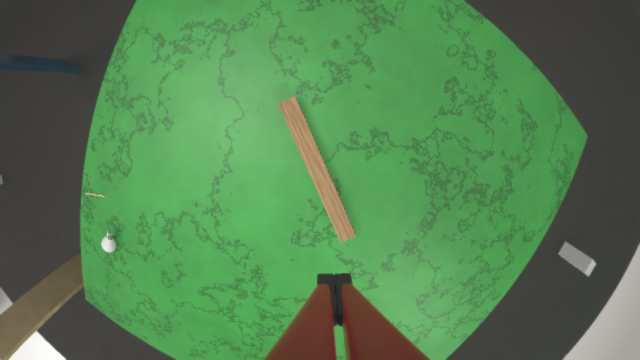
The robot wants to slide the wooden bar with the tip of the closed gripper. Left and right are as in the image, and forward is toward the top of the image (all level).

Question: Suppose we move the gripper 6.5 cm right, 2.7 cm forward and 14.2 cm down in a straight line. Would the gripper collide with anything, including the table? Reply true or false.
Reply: false
